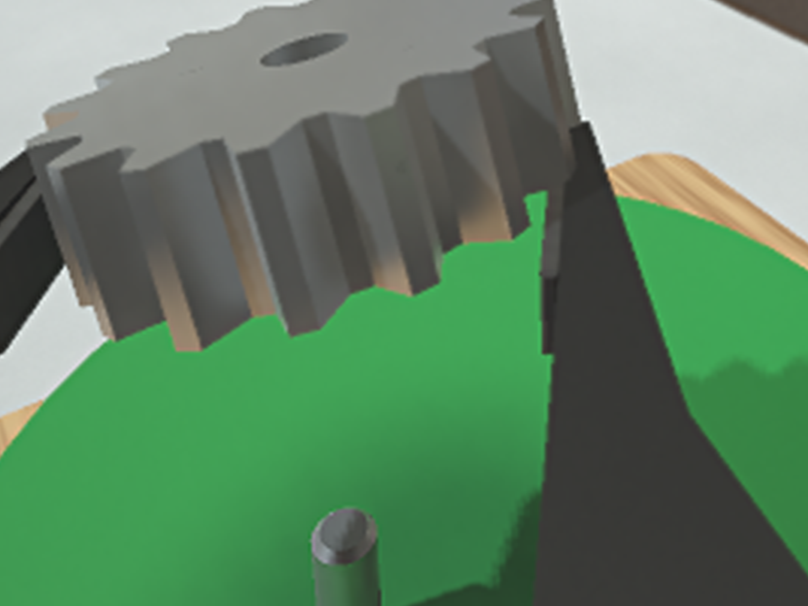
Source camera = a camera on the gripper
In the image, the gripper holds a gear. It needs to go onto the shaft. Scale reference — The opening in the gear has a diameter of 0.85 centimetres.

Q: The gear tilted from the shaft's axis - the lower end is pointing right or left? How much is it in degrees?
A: right, 11°

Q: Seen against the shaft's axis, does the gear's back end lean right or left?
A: left

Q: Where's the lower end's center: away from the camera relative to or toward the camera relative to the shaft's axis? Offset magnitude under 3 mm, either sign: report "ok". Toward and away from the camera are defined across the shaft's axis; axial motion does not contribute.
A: ok

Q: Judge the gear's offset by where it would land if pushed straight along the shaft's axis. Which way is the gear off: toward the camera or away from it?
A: Toward the camera, 1.6 mm.

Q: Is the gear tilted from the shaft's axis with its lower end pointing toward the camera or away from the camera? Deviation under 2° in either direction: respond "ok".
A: toward

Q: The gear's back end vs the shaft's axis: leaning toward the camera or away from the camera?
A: away

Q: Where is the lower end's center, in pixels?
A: (345,193)

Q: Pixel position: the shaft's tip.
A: (343,529)

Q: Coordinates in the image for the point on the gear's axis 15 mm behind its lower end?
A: (305,52)

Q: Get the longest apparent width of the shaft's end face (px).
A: 50 px

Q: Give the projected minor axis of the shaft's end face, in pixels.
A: 39 px

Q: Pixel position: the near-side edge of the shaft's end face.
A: (344,550)

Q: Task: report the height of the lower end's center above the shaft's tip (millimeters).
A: 46.4 mm

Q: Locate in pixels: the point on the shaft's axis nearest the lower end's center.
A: (318,188)

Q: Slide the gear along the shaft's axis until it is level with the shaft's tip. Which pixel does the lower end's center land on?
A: (366,536)
